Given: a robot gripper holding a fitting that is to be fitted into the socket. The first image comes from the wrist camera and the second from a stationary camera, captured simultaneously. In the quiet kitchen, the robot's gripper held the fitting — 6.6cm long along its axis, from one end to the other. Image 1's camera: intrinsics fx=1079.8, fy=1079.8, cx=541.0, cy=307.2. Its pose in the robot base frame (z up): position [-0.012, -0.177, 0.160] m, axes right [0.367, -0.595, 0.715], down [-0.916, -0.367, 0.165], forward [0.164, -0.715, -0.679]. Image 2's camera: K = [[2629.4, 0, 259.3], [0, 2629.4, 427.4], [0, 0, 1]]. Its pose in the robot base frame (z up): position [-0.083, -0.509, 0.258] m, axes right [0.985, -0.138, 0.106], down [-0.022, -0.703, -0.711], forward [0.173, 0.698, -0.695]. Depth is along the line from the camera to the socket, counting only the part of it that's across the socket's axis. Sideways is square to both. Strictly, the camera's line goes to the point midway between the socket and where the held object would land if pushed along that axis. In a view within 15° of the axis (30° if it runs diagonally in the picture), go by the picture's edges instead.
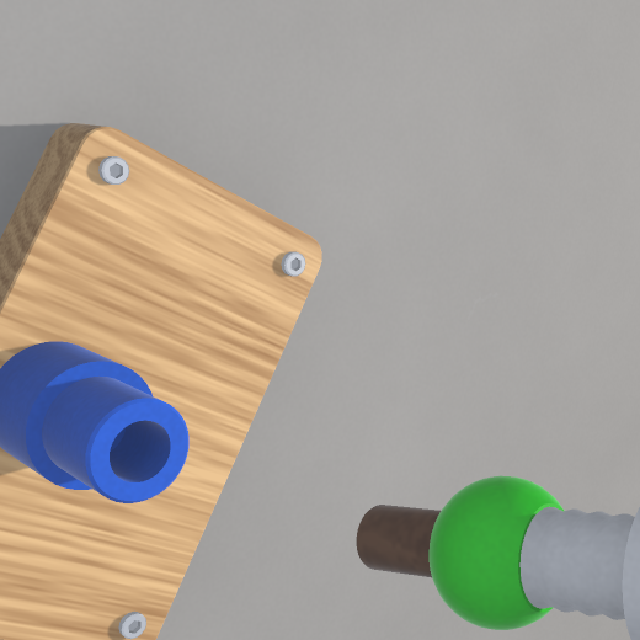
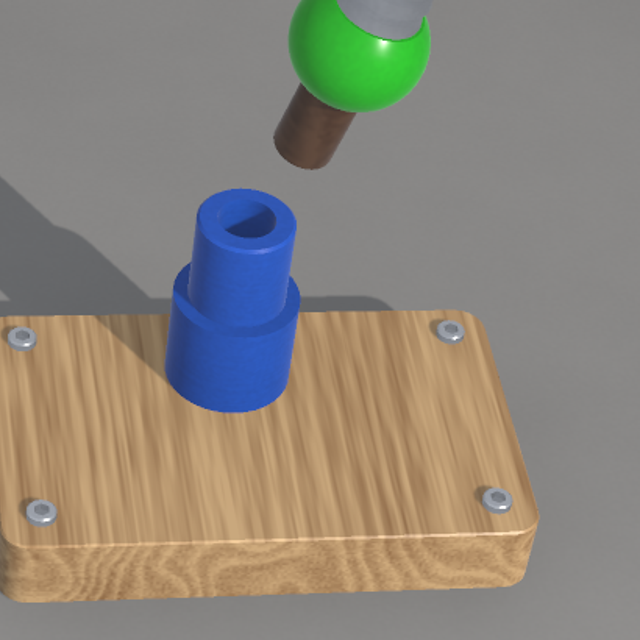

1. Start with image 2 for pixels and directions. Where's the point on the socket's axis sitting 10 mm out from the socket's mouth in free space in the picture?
[255, 159]
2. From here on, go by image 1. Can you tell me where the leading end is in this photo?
[376, 536]
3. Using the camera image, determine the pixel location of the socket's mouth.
[140, 451]
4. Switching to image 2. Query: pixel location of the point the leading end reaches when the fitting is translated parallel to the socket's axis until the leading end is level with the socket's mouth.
[277, 309]
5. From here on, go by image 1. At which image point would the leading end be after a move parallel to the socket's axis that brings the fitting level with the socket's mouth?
[258, 476]
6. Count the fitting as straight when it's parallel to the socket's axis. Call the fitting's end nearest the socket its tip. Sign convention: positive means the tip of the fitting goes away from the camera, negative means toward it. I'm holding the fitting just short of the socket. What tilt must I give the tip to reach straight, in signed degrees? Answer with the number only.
5
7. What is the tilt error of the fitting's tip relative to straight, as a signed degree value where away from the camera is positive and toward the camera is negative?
-5°
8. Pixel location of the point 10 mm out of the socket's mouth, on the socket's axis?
[180, 473]
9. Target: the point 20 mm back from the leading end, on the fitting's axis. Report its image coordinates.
[518, 553]
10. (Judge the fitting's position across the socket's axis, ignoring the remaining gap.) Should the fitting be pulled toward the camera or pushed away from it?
pulled
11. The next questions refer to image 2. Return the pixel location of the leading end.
[301, 147]
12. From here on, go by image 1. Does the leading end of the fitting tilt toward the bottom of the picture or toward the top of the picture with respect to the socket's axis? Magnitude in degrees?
Down, 15°
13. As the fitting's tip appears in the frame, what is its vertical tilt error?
Tip tilted down
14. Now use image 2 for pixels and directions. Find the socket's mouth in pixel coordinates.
[247, 218]
